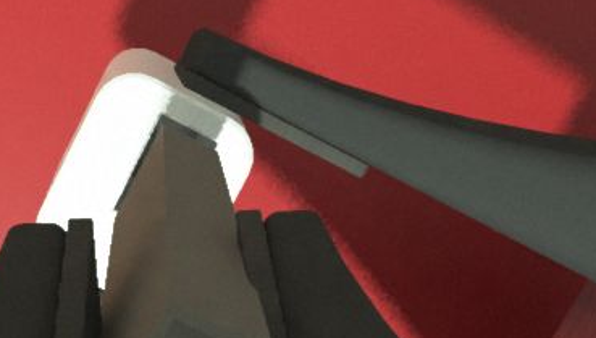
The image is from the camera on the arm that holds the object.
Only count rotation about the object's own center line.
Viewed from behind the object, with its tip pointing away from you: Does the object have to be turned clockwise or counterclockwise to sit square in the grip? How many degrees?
counterclockwise, 30°

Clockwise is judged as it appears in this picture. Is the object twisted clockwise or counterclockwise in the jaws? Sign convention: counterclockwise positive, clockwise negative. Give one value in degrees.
-30
